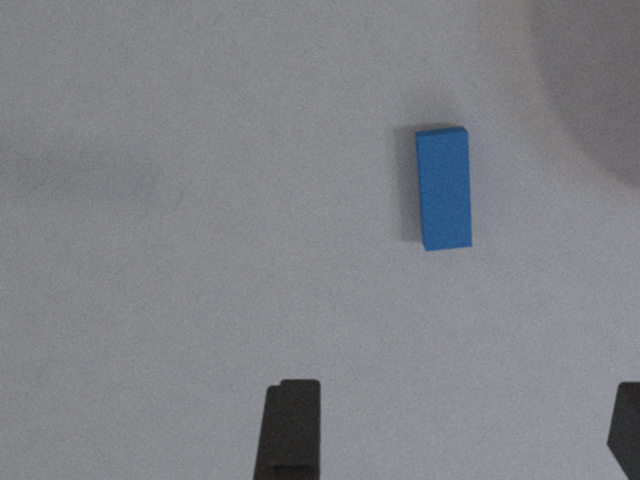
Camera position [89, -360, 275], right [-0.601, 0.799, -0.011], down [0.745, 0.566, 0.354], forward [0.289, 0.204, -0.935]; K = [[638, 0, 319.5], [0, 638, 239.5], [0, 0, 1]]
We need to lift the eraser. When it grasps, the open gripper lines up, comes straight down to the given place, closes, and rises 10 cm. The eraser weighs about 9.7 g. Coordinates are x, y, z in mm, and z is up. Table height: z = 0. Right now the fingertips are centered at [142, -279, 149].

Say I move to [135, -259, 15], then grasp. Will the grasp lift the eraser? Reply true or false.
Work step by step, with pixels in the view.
Open fingertips: [370, 237] and [527, 238]
Their height above the table: 15 mm
Way in: clear.
Between the pads: nothing. They close 4 mm short of it.
Answer: false

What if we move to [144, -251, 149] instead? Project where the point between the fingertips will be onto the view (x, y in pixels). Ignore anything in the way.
[548, 478]

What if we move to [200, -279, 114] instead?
[319, 467]
